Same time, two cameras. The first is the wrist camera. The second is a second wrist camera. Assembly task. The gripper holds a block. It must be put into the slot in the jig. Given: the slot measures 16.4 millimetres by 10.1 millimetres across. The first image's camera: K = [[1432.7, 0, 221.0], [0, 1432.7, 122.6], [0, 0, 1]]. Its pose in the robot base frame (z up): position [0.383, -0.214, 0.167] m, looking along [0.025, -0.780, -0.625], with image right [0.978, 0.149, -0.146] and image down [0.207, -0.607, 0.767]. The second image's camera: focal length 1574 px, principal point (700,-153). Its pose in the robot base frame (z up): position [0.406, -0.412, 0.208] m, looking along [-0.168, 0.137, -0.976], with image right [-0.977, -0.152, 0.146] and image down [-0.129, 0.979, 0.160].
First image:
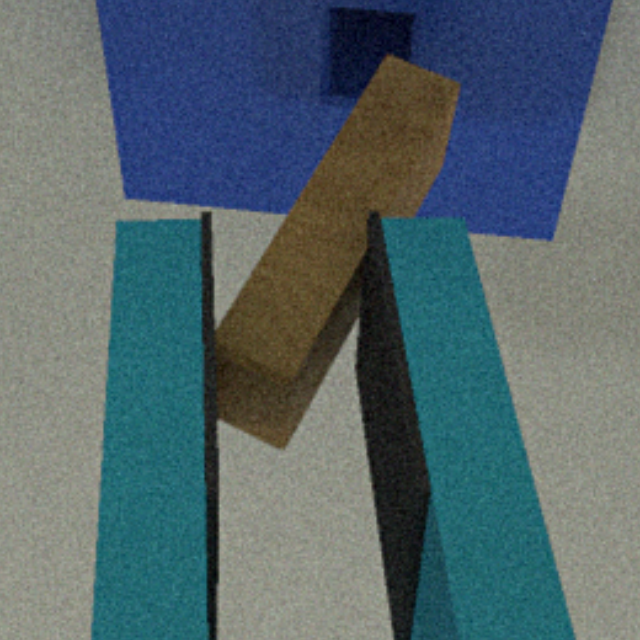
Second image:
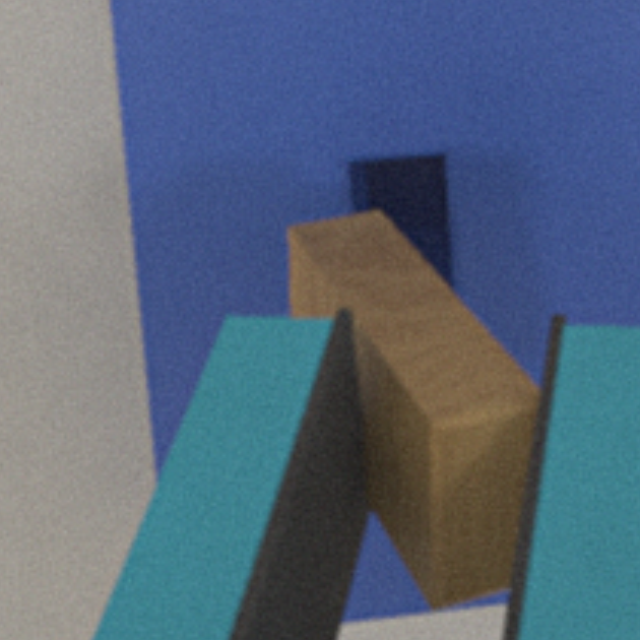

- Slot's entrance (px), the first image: (368,61)
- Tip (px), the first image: (418,107)
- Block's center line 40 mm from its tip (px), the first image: (263,371)
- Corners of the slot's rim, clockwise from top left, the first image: (329,11), (414,18), (405,107), (326,100)
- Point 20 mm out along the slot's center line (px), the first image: (354,190)
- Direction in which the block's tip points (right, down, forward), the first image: [0.48, -0.69, 0.55]
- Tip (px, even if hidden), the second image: (334,289)
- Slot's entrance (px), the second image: (401,234)
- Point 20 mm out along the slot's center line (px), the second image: (393,320)
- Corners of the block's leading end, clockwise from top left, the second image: (294,229), (370,216), (372,348), (297,364)
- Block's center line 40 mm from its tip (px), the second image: (474,482)
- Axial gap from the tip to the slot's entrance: 8.2 mm
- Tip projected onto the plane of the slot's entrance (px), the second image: (340,256)
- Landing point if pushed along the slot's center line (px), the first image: (422,56)

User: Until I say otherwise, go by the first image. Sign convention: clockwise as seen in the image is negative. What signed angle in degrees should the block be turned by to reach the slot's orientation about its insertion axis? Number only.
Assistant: 3

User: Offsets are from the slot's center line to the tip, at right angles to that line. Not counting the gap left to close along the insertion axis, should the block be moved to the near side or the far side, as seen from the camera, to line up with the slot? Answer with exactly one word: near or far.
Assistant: far

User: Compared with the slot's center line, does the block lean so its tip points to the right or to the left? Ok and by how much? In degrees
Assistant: Right, 20°

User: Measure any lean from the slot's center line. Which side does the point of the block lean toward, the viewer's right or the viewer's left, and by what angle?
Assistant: The viewer's right, 20°

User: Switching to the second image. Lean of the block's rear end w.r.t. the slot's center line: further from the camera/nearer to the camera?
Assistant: Nearer

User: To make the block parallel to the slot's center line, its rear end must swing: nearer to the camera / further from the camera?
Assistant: Further
